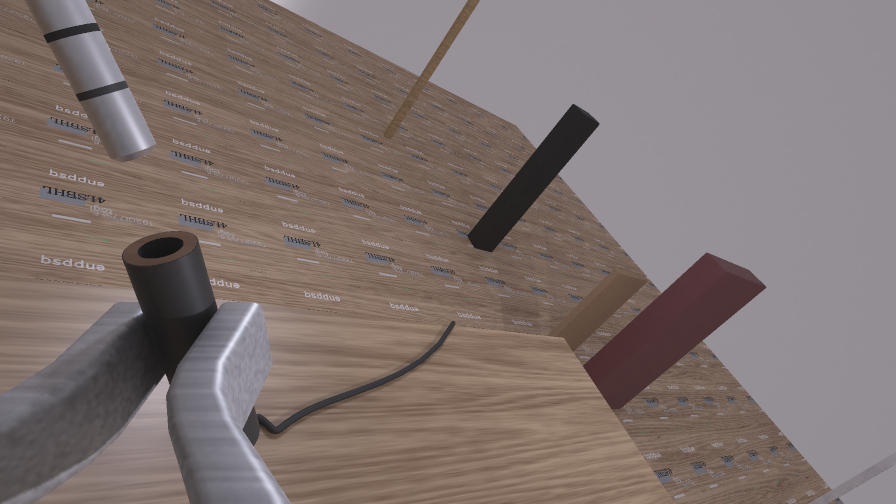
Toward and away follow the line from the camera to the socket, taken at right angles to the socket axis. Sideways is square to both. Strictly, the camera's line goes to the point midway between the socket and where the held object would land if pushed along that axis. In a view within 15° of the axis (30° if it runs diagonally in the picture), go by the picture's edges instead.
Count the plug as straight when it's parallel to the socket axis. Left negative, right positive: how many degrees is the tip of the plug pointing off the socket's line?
9.0°
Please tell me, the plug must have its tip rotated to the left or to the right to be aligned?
To the left.
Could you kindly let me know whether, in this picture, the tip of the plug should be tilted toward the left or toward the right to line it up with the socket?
The tip should be tilted toward the left.
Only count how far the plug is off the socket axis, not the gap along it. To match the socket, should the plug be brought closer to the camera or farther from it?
Closer
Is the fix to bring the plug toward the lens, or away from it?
Toward the lens, 1.8 mm.
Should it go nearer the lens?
Yes
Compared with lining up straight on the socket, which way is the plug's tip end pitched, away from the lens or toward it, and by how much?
Toward the lens, 11.5°
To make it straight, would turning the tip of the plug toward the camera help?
No
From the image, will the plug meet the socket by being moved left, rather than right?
Yes
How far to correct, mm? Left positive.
0.7 mm
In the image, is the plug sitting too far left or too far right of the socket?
Right
